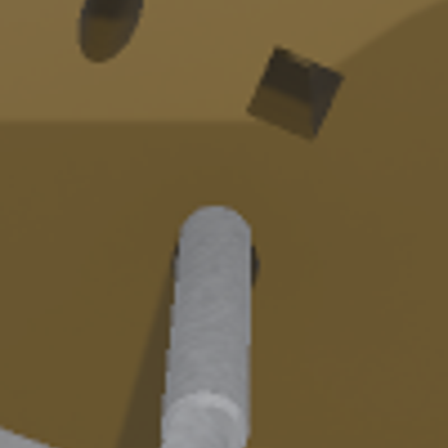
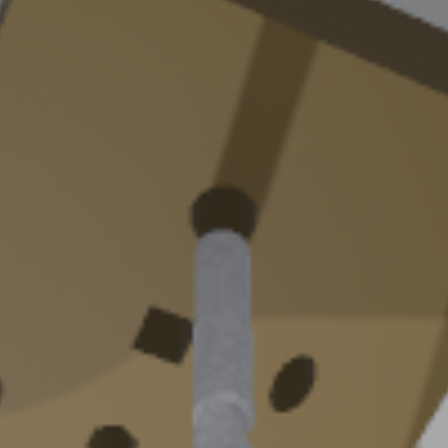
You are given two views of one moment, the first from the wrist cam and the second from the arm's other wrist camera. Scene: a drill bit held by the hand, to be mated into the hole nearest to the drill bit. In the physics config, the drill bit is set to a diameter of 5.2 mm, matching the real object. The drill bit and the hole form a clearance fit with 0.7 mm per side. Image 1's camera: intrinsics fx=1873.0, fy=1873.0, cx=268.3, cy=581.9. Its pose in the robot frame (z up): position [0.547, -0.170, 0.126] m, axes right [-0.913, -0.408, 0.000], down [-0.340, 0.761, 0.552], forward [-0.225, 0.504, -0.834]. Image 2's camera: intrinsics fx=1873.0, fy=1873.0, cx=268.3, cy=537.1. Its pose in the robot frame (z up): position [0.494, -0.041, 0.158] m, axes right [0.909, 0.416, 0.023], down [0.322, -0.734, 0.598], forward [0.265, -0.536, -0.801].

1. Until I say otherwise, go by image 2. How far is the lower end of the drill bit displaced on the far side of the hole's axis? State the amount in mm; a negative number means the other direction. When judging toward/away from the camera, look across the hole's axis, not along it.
2.9
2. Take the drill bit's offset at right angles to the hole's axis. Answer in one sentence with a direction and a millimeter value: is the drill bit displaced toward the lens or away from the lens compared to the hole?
It is displaced 2.9 mm away from the lens.
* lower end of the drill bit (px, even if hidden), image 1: (216, 237)
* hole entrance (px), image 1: (215, 266)
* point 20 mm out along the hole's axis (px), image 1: (207, 391)
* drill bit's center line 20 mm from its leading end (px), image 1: (208, 361)
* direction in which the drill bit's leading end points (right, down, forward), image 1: [0.00, -0.55, 0.83]
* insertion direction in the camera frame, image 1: [0.00, -0.55, 0.83]
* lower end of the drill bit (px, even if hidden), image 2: (222, 251)
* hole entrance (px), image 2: (223, 216)
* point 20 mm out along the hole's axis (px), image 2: (224, 323)
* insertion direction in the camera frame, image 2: [-0.02, -0.60, 0.80]
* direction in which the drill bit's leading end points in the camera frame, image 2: [-0.02, -0.60, 0.80]
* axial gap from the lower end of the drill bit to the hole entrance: 1.5 mm
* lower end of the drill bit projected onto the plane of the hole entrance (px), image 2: (222, 244)
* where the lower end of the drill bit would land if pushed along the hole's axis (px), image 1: (216, 229)
